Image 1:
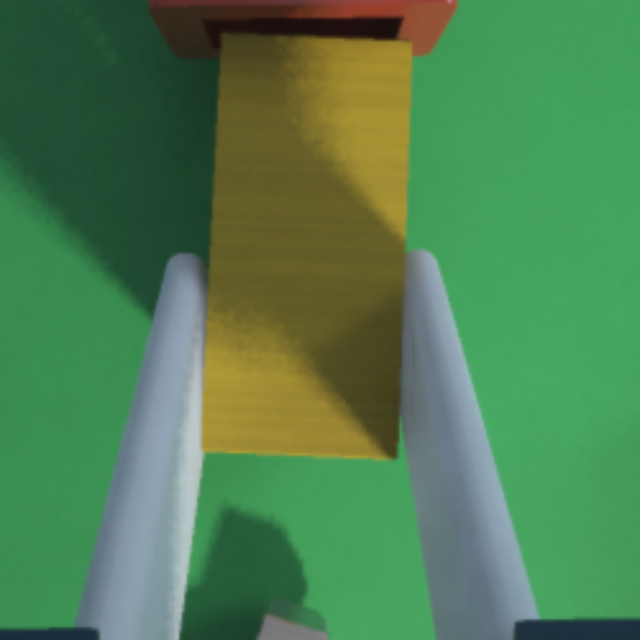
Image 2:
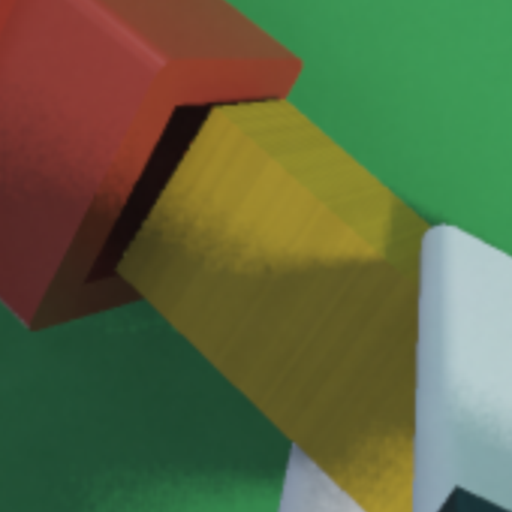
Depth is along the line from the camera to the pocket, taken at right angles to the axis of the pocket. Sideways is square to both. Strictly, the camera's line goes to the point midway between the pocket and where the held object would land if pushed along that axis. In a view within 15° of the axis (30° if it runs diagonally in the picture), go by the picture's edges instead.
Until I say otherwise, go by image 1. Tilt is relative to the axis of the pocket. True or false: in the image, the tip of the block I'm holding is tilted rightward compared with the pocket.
True
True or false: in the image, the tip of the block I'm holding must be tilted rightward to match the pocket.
False
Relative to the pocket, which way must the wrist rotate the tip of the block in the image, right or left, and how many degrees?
Left, 3 degrees
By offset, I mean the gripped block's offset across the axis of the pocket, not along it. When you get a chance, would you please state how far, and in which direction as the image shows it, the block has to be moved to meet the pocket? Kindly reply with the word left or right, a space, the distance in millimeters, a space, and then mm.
left 1.6 mm
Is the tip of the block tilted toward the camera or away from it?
toward
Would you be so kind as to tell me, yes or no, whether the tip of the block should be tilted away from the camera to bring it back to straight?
Yes
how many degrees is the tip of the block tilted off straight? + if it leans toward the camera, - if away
+2°
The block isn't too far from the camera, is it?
Yes, it is.
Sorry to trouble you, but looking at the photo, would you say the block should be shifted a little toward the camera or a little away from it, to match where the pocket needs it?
toward
